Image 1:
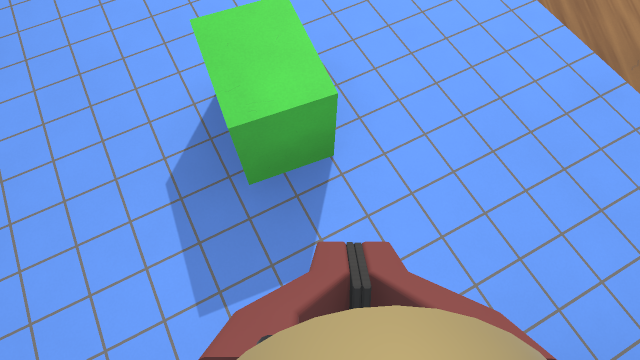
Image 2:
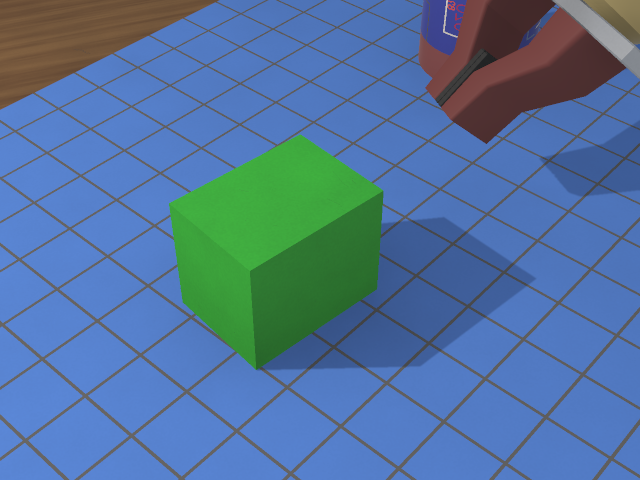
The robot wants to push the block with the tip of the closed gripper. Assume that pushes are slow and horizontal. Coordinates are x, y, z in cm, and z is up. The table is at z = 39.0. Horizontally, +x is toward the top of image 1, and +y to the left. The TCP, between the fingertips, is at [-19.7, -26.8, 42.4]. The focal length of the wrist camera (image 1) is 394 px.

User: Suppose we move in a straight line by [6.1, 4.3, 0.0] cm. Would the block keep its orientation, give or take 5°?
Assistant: No

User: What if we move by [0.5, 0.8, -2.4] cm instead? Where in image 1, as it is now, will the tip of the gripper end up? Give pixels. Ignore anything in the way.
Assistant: [325, 277]

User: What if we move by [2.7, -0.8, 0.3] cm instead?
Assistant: [376, 188]

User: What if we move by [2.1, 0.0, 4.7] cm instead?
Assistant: [364, 130]
